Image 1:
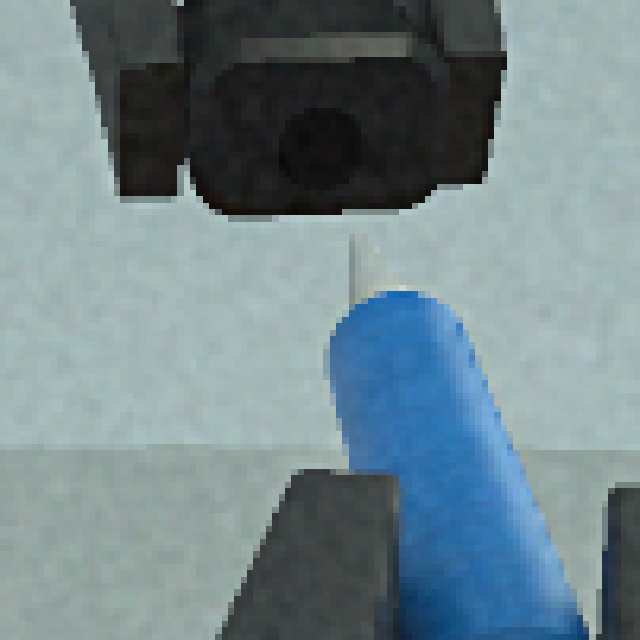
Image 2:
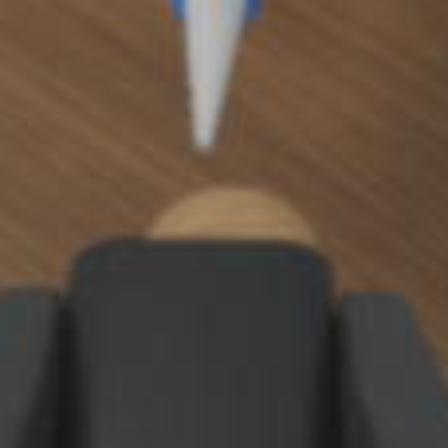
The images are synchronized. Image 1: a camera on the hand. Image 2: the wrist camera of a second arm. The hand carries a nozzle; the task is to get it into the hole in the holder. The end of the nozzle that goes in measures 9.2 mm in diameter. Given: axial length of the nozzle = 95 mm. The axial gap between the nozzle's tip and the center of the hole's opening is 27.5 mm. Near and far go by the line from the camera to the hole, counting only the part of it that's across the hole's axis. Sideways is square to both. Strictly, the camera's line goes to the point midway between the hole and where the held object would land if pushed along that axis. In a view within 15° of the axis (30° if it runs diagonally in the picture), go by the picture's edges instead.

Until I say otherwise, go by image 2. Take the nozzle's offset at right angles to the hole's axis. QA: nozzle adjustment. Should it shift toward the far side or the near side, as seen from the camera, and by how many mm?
Near side, 2.2 mm

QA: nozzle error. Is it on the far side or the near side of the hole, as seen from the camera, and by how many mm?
Far side, 2.2 mm

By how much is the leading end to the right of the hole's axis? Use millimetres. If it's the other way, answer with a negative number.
0.0

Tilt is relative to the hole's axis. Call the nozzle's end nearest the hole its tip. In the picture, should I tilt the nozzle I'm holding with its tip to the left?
No

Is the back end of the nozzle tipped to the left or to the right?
right

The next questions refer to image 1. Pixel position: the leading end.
(358, 239)

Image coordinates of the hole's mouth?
(321, 149)

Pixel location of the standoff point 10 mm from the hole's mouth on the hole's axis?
(334, 173)

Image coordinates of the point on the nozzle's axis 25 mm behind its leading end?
(387, 327)

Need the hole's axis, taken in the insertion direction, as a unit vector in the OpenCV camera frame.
[-0.19, -0.54, 0.82]

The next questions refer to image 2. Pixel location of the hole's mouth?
(201, 296)

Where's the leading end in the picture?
(203, 146)

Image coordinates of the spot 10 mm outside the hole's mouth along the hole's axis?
(202, 233)

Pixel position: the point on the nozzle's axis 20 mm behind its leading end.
(210, 52)

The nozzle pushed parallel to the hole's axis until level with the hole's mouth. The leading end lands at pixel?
(201, 307)

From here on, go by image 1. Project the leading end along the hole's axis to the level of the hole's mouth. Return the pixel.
(321, 166)

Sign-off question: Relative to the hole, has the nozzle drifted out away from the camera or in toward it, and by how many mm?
Out away from the camera, 1.9 mm

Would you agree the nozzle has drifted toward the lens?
No

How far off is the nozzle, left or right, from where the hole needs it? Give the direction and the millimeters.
1.0 mm left

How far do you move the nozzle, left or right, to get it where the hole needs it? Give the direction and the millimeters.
1.0 mm right
